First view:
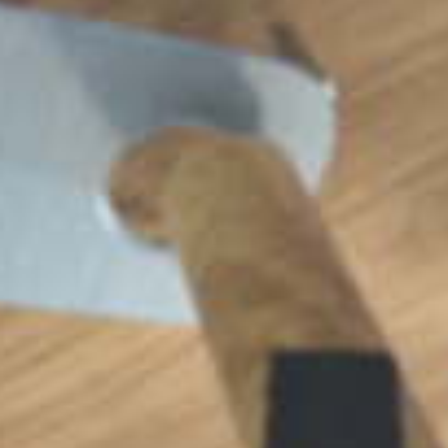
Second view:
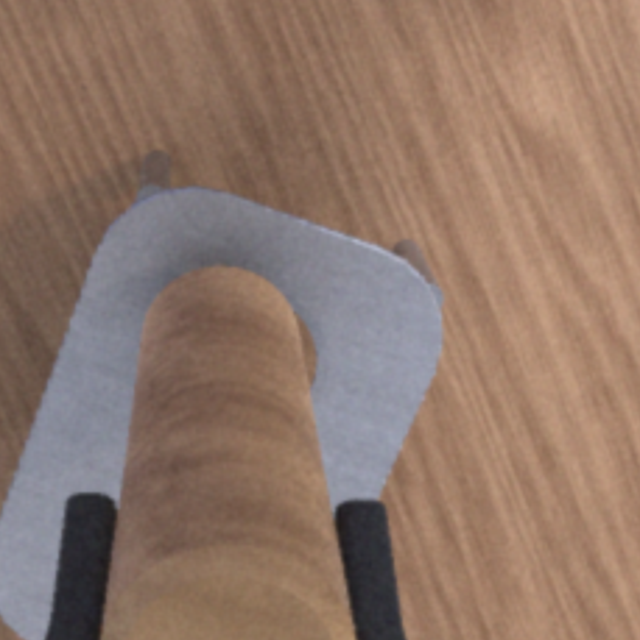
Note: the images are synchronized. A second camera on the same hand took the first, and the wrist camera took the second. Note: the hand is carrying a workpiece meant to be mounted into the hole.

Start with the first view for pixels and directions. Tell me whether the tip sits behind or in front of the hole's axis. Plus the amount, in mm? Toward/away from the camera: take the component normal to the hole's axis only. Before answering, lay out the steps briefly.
The first view: tip at (227, 188), hole at (177, 189)
The second view: tip at (220, 336), hole at (240, 365)
Let g be the gap along the axis, d the offset away from the first view's camera, and s the offset to the right in the first view
s ≈ 8.1 mm
In the first view it looks 2.6 mm out along the axis: 0.57 g + 0.82 d - 0.03 s = 2.6
In the second view it looks -2.8 mm across the axis (right is positive): 0.98 d - 0.2 s = -2.8
Solving: g = 6.7 mm, d = -1.2 mm
Answer: 1.2 mm in front
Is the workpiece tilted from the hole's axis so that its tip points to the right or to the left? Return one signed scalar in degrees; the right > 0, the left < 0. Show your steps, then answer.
Tip at (227, 188)
30 mm back along its center line: (273, 295)
If it were straight, that would be at (273, 295)
The difference has a component of 0.0 px to the left
At about 6.75 px/mm, that's 0.0 / 6.75 = 0.0 mm
Its back end leans asin(0.0 / 30) = 0° that way
Answer: 0
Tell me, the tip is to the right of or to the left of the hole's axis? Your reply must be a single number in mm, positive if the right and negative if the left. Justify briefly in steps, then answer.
Tip at (227, 188), hole at (177, 189)
Gap along the axis ≈ 6.8 mm
Pushed straight in, it lands at (218, 166)
Its miss has a component of 46.7 px to the right
Scale that way ≈ 5.78 px/mm
Offset = 46.7 / 5.78 = 8.1 mm
Answer: 8.1
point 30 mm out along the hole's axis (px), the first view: (215, 293)
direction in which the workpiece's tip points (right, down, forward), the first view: [-0.30, -0.55, 0.78]
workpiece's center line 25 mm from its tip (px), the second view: (221, 401)
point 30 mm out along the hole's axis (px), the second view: (245, 446)
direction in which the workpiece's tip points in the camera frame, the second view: [-0.02, -0.29, 0.96]
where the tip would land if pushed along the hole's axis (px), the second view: (219, 320)
